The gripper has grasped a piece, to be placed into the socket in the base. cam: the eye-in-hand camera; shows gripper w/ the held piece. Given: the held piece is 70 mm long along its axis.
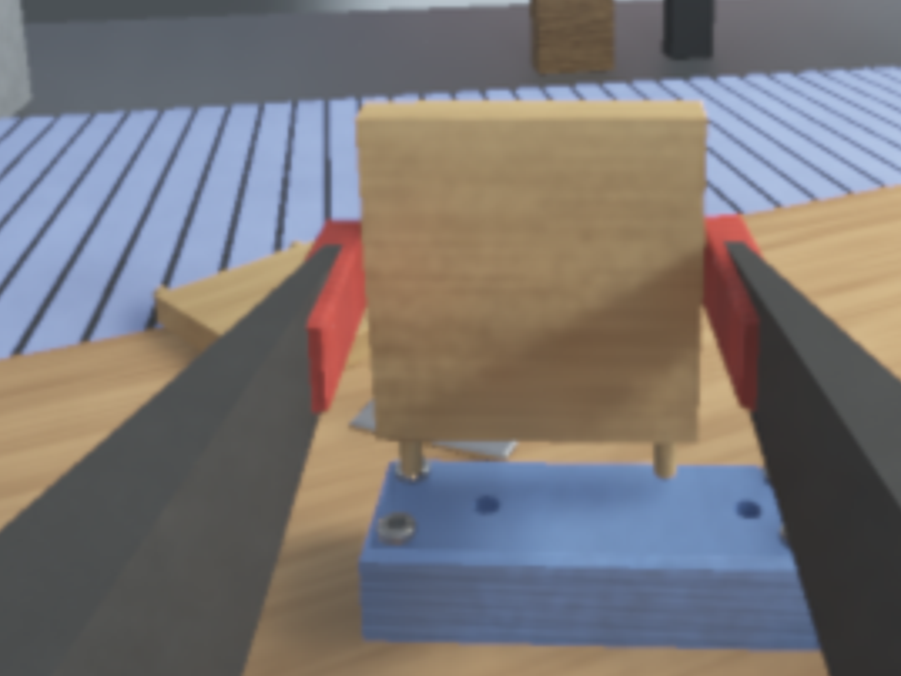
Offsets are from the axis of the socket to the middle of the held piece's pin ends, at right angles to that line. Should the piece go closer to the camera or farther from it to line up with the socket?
Closer

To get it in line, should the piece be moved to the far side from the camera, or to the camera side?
To the camera side, 6.2 mm.

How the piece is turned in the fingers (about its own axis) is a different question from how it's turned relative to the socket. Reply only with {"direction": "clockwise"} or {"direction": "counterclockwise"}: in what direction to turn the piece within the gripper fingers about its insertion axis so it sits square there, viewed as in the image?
{"direction": "counterclockwise"}

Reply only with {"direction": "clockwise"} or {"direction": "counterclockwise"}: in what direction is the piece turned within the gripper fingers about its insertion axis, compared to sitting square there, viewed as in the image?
{"direction": "clockwise"}

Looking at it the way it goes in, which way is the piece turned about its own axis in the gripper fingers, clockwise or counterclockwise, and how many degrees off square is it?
2° clockwise

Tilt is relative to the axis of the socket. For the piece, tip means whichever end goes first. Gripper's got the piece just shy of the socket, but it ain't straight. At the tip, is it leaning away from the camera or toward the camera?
Away

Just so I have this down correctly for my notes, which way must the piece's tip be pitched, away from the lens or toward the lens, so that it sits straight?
Toward

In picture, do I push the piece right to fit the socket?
Yes
